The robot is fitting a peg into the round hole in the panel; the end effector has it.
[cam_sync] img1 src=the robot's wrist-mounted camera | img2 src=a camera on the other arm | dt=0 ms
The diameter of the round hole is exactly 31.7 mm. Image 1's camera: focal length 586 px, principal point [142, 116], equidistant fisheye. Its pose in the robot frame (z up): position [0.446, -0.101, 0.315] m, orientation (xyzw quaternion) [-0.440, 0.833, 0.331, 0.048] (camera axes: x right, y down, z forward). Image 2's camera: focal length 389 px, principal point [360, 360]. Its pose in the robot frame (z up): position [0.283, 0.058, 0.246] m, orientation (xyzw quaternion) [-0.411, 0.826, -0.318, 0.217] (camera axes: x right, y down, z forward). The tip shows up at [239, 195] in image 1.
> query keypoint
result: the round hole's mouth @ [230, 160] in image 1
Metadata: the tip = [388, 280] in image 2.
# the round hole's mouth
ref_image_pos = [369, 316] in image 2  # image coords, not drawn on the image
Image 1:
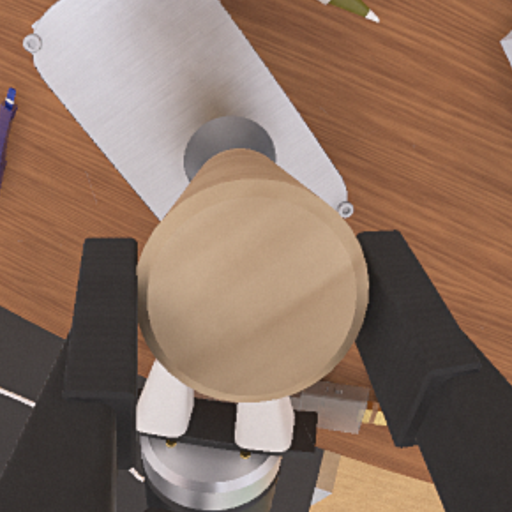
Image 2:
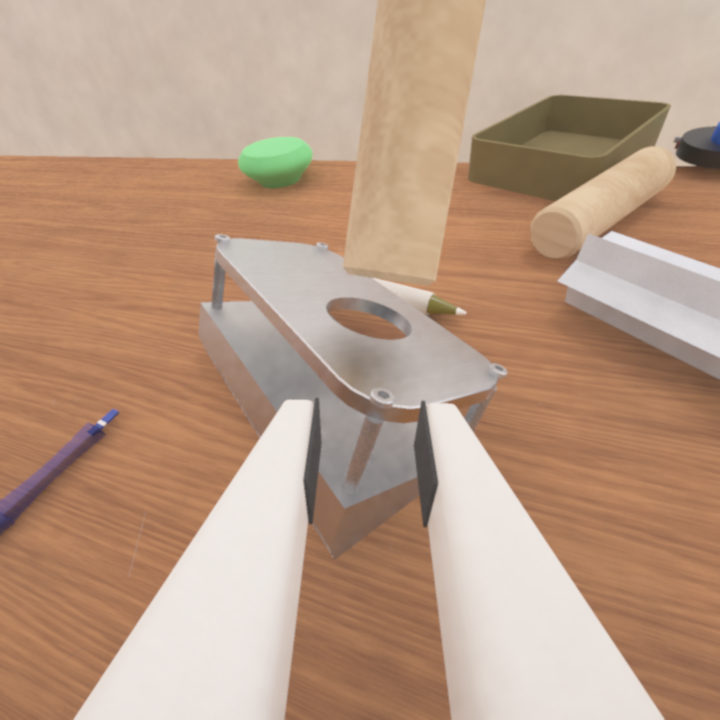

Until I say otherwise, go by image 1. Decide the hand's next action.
Swing the peg's back end 19° away from the camera, pivoting on its tip. Move the peg 5.7 mm towards the camera. Then push it straight in.
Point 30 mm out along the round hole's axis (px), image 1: [240, 198]
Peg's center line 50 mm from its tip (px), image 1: [242, 219]
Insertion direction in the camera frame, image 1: [0.04, -0.29, 0.96]
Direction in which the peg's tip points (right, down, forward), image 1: [0.15, 0.02, 0.99]
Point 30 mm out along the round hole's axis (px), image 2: [395, 233]
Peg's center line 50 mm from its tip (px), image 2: [414, 109]
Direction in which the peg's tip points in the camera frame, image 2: [-0.14, 0.97, 0.20]
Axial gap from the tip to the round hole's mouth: 16.3 mm
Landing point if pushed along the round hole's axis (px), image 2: [373, 324]
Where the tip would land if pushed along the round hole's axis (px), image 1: [233, 175]
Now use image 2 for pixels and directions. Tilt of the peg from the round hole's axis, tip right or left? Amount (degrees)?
Right, 9°
